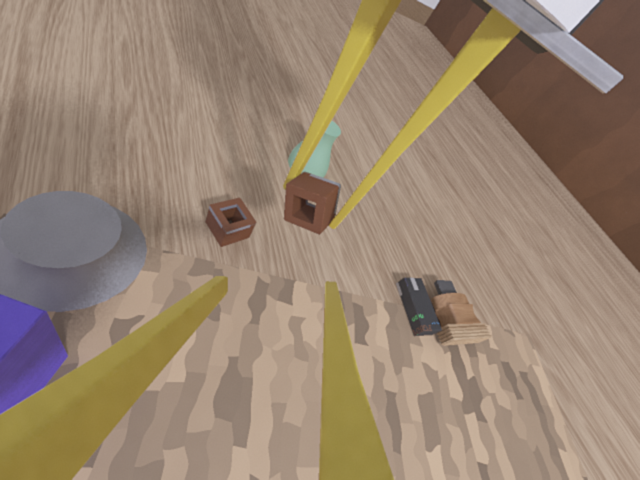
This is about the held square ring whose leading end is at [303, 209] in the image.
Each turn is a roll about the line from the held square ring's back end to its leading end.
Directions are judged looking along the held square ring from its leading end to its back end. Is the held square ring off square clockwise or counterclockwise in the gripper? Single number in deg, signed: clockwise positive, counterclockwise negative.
-22
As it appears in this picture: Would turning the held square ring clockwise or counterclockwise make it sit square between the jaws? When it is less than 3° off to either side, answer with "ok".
Clockwise
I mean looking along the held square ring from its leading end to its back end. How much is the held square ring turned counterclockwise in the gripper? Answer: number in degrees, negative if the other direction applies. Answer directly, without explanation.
22
